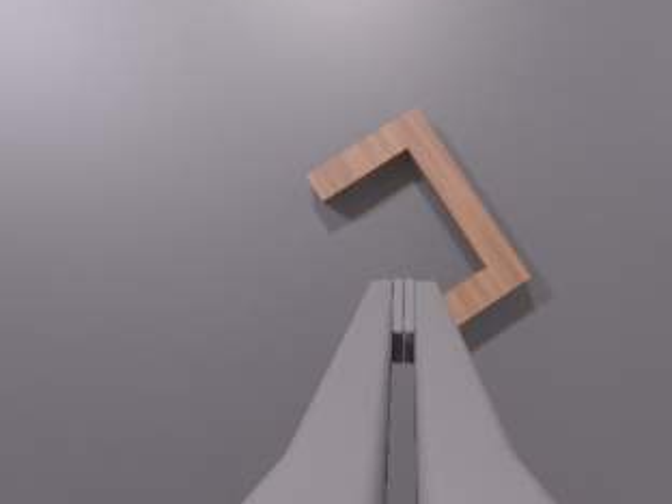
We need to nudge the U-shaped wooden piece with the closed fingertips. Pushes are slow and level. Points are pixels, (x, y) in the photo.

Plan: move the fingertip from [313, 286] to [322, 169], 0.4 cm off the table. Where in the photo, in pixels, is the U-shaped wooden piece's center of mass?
[431, 217]

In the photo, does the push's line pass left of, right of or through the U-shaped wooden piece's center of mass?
Left of it

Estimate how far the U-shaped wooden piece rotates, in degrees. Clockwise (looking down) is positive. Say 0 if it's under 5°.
15
